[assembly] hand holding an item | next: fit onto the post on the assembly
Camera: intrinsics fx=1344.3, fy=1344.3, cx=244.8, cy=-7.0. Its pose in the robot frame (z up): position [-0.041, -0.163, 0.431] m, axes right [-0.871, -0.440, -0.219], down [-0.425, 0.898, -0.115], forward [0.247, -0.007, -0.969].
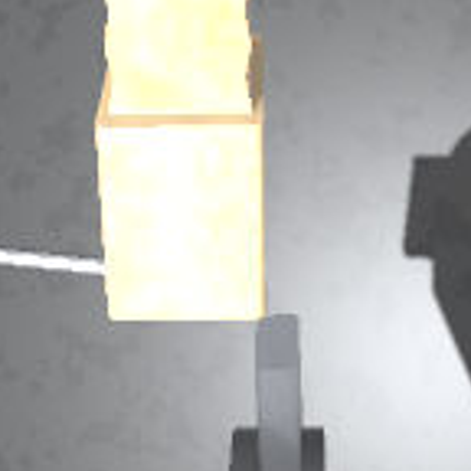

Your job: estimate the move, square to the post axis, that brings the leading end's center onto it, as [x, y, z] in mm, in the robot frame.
[-5.3, -5.0, -4.5]
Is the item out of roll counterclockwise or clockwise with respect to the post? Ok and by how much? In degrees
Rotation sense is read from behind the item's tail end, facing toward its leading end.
1.9° counterclockwise
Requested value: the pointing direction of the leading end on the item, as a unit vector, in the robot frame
[-0.31, 0.82, -0.49]
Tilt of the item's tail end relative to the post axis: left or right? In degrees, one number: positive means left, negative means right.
-1.7
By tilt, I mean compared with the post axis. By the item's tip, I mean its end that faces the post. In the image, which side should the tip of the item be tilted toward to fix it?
Right
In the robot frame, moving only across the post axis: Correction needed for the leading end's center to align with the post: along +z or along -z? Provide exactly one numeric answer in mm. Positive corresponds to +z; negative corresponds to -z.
-5
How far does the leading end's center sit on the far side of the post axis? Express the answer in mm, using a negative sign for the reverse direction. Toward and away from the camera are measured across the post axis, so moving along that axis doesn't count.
-3
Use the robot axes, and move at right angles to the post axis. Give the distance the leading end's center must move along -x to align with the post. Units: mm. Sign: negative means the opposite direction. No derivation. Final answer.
5
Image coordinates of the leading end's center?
[191, 263]
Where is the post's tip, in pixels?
[277, 341]
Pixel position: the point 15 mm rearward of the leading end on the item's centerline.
[185, 122]
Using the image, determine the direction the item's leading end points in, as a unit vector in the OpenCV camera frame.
[0.02, 0.92, 0.39]
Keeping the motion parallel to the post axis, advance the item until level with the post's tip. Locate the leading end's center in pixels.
[198, 366]
